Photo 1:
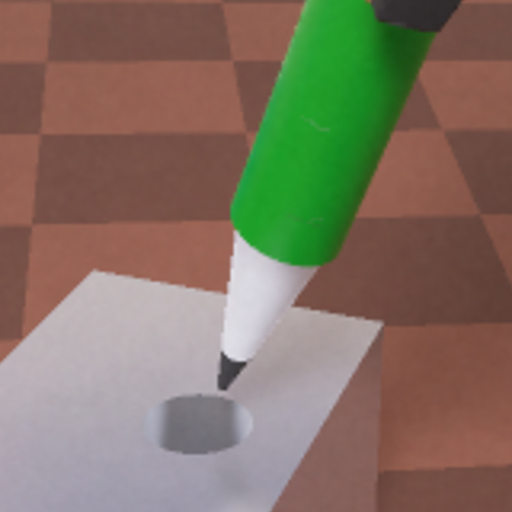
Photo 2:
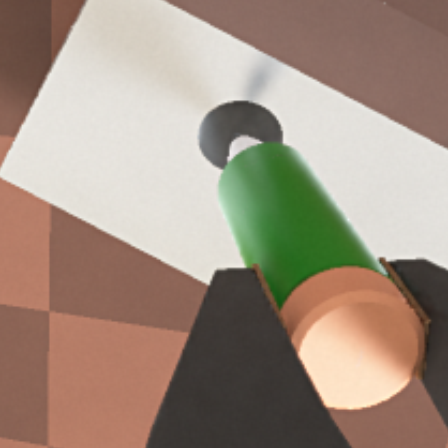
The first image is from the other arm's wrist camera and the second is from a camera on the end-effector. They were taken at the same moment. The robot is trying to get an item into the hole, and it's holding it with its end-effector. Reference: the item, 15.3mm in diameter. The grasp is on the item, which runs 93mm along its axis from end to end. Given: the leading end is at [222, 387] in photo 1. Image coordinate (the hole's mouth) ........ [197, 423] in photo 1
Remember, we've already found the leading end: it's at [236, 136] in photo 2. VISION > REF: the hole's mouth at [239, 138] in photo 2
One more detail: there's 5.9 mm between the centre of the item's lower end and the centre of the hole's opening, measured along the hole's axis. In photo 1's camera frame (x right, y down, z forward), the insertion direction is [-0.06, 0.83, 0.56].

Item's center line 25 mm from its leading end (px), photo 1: [274, 258]
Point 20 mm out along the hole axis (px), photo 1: [193, 301]
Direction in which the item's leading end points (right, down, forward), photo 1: [-0.37, 0.65, 0.66]
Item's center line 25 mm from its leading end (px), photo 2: [259, 177]
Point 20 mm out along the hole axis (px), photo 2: [225, 196]
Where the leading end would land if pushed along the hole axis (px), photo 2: [240, 120]
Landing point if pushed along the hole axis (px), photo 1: [223, 421]

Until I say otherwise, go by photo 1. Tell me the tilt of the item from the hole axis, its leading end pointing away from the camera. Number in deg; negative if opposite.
14

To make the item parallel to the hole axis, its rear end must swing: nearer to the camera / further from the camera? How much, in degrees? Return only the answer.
Further, 14 degrees

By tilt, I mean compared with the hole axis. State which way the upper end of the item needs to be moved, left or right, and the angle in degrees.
Left, 16 degrees

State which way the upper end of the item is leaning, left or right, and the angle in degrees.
Right, 16 degrees
